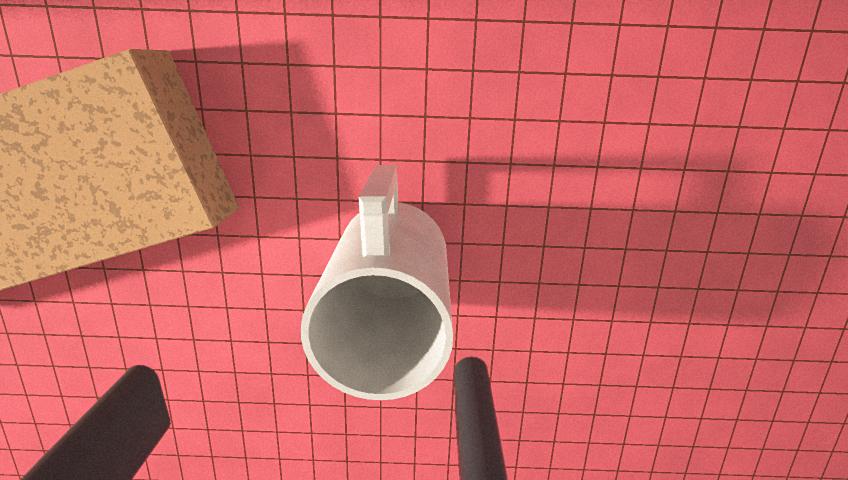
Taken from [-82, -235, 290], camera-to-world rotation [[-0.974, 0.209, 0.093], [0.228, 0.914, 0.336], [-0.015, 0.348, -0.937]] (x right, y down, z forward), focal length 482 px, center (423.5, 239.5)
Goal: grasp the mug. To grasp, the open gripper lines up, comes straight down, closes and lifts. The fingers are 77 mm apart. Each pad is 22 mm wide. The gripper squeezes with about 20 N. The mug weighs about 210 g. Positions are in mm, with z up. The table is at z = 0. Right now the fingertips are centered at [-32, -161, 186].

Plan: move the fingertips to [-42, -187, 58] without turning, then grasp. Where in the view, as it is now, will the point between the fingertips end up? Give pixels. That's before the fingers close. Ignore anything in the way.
[373, 181]

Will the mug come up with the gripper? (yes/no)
yes
